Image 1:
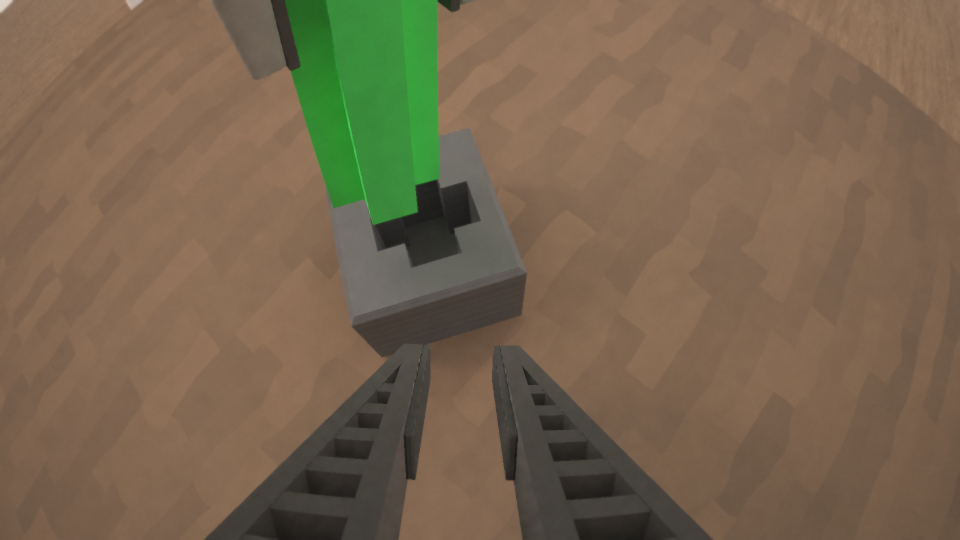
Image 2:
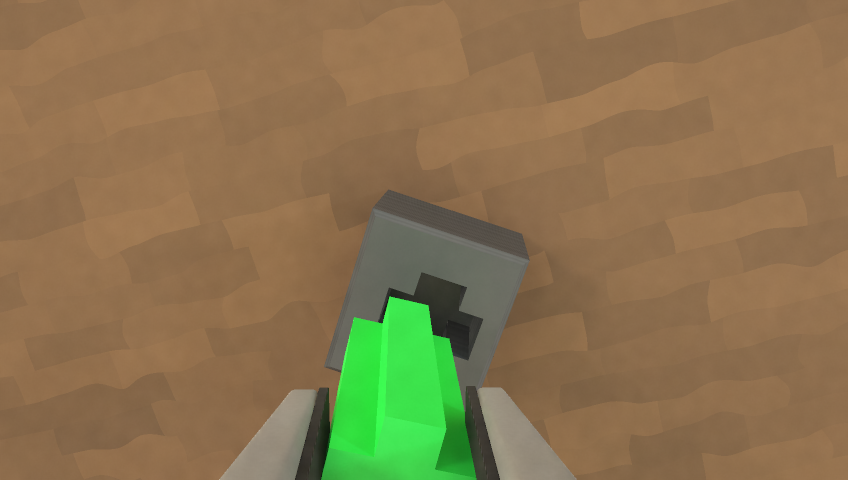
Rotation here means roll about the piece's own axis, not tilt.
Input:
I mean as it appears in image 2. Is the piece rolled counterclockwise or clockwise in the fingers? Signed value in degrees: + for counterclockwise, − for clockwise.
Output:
-14
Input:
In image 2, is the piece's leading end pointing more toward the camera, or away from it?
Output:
Away
